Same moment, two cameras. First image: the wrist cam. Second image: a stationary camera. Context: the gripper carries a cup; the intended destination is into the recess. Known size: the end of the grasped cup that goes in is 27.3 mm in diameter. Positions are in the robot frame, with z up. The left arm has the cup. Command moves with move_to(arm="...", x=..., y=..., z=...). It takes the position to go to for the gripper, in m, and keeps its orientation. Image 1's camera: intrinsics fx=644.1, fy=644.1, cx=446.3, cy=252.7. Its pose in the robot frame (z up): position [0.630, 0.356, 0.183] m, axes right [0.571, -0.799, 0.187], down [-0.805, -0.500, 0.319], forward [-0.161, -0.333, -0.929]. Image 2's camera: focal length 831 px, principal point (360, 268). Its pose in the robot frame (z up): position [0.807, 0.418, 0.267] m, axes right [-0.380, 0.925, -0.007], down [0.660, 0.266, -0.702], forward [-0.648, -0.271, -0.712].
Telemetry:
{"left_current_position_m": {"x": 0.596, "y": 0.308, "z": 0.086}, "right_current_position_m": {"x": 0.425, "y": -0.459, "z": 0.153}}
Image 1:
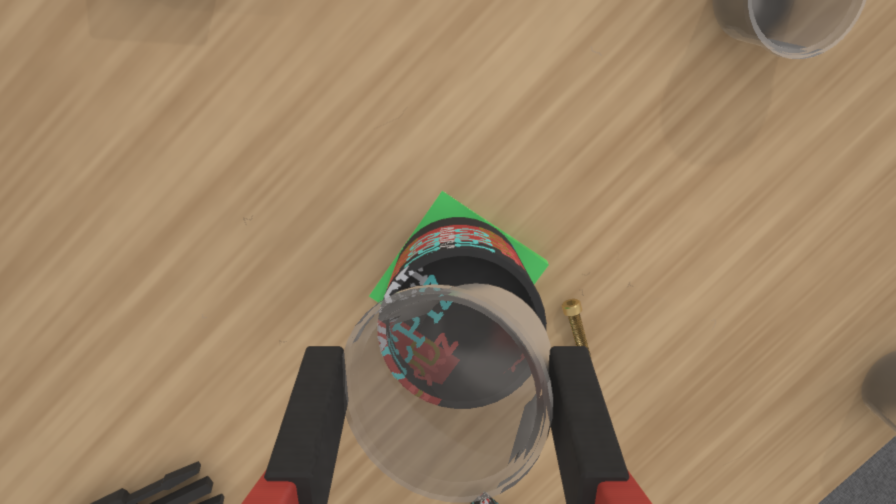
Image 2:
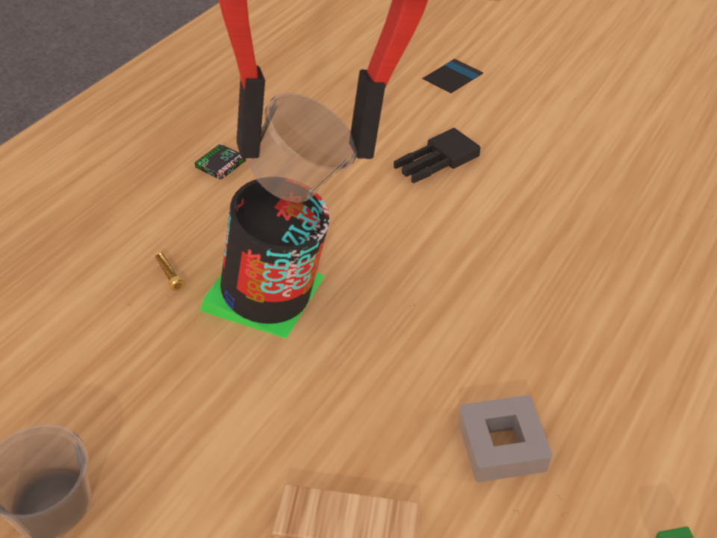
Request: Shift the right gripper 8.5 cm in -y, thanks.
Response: move_to(arm="right", x=0.425, y=-0.544, z=0.153)

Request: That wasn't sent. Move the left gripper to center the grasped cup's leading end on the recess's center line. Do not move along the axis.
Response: move_to(arm="left", x=0.591, y=0.308, z=0.086)
